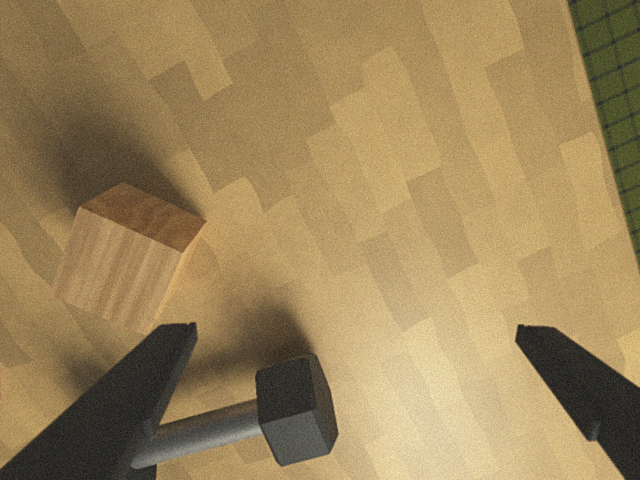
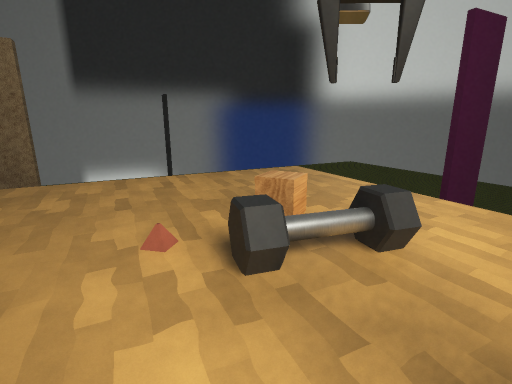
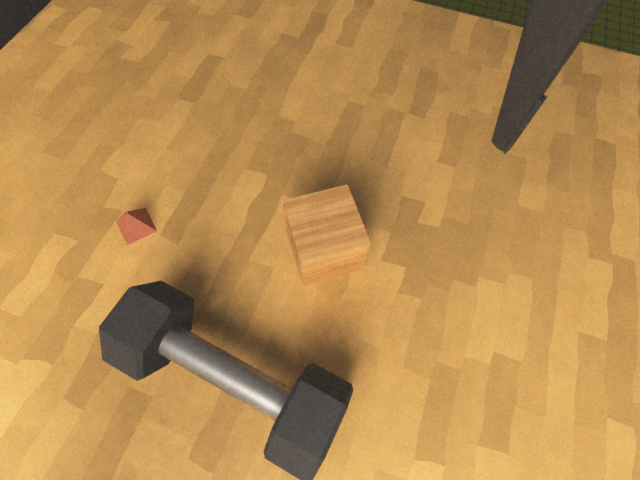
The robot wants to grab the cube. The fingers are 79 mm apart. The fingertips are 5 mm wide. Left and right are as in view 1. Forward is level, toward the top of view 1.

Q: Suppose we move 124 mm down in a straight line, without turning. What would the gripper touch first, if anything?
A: Nothing
